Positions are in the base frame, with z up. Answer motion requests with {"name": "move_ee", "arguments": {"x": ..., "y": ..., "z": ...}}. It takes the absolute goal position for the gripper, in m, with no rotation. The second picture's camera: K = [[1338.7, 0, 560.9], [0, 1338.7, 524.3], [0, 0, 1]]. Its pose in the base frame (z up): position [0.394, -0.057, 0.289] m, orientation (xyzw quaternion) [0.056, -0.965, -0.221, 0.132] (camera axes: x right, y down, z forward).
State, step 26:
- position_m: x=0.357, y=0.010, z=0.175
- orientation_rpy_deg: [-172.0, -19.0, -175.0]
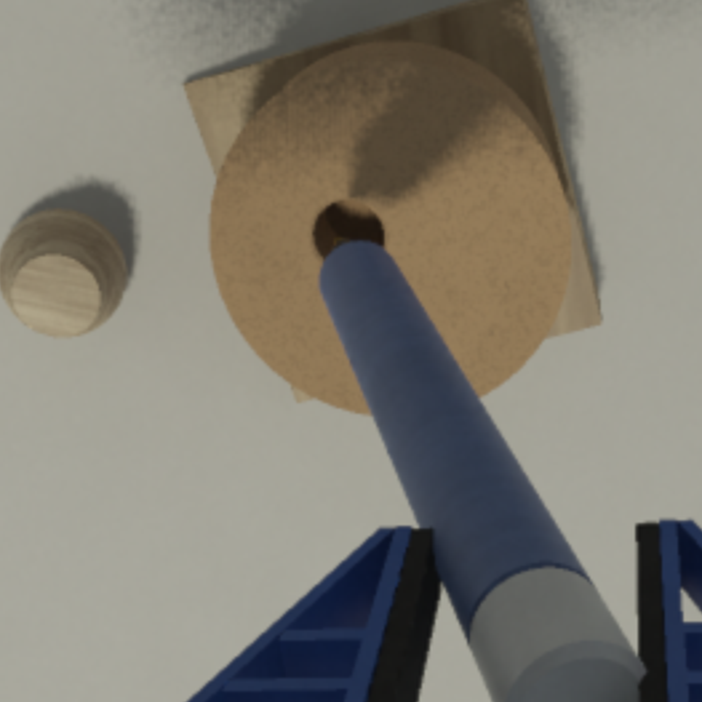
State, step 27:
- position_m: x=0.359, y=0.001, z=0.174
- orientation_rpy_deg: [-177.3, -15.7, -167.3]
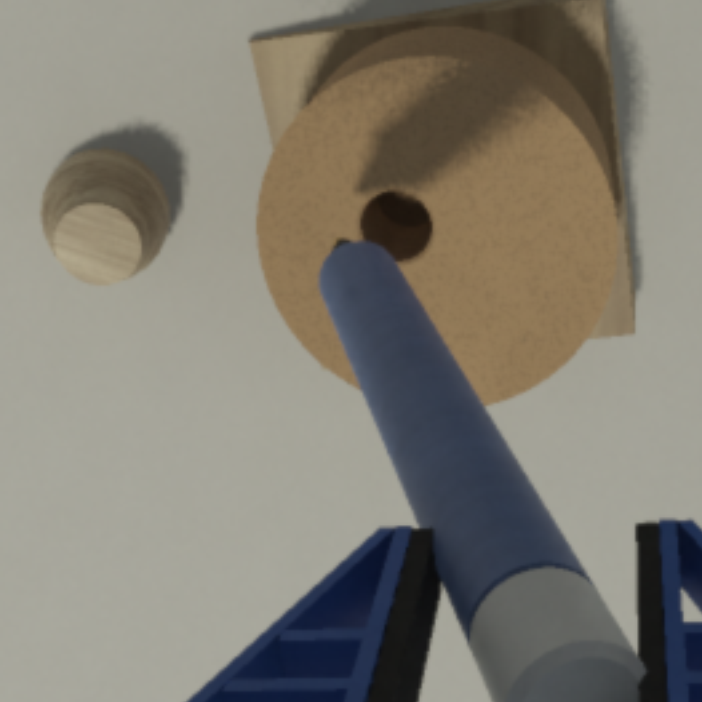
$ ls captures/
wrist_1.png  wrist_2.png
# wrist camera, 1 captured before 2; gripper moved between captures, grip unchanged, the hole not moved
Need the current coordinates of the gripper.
x=0.359, y=0.001, z=0.174
